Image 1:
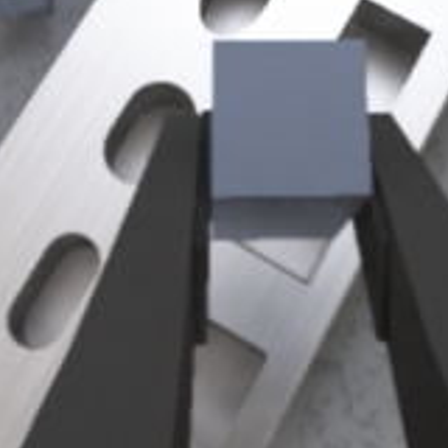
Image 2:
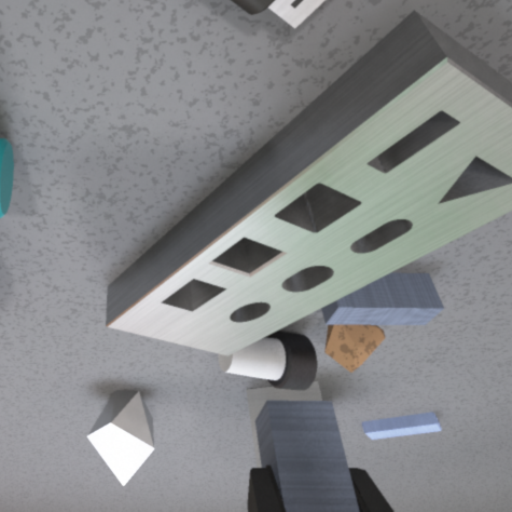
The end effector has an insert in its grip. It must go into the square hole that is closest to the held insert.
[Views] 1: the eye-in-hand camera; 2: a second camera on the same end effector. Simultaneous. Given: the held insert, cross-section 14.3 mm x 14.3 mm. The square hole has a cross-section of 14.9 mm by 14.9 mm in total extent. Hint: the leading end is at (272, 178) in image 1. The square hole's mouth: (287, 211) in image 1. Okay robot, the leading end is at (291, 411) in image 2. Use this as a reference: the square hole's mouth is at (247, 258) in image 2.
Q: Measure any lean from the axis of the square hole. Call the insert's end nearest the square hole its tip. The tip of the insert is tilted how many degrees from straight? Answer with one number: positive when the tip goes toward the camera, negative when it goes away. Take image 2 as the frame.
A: -3°
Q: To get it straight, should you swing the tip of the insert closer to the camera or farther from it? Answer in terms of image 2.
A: closer
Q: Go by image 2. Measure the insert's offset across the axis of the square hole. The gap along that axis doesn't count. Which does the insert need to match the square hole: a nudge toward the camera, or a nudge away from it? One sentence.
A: It needs a nudge away from the camera.
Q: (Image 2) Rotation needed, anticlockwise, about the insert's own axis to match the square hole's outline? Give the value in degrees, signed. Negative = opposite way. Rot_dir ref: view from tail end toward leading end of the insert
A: -31
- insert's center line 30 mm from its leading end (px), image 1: (285, 132)
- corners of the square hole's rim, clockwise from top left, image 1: (269, 145), (353, 192), (306, 279), (220, 229)
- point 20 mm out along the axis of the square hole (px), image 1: (292, 186)
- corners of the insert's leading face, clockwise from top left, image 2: (266, 400), (331, 401), (314, 421), (254, 420)
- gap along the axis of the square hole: 43 mm
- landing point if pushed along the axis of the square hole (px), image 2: (260, 252)
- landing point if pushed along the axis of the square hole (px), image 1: (266, 233)
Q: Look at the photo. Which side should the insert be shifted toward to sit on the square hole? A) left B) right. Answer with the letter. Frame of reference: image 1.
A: B
